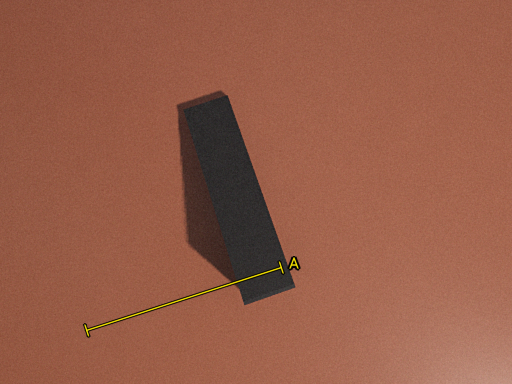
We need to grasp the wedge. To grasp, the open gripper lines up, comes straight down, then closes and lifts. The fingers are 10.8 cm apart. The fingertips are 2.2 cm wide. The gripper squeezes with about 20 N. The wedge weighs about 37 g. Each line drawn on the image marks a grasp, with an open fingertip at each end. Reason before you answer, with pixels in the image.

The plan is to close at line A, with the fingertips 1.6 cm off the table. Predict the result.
Open fingertips: (86, 330) and (281, 267)
Way in: a finger hits the wedge at (288, 288).
Answer: A finger hits the wedge on the way in.
